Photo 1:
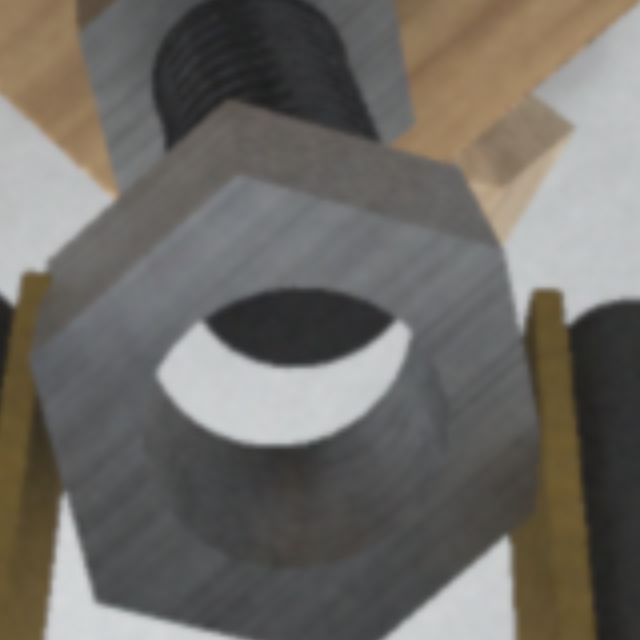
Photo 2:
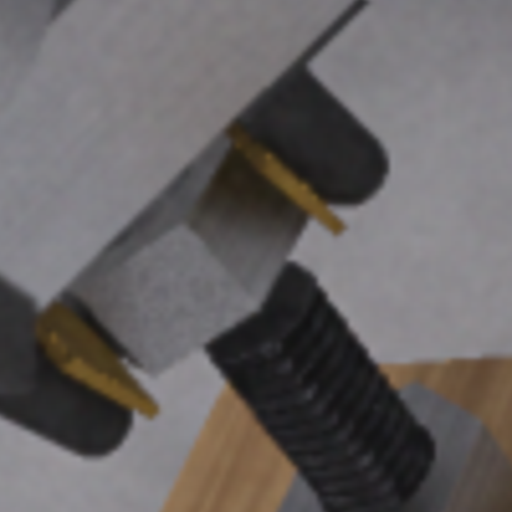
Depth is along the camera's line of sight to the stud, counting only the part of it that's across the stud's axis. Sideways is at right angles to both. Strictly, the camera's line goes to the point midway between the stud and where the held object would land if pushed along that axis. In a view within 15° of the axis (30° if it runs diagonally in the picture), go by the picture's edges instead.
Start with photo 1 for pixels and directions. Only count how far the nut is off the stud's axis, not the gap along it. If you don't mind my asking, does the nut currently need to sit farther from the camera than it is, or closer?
farther
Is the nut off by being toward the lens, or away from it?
Toward the lens, 1.0 mm.
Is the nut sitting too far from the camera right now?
No
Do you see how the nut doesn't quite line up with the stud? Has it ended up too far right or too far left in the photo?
It's ended up too far left.
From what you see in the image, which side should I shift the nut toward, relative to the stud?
The right
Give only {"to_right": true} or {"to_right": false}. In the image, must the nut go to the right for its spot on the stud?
{"to_right": true}
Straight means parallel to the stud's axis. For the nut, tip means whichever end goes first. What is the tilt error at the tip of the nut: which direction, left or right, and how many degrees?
Right, 2°
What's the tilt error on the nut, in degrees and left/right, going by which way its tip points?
2° right
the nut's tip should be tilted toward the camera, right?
yes
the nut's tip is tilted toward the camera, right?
no
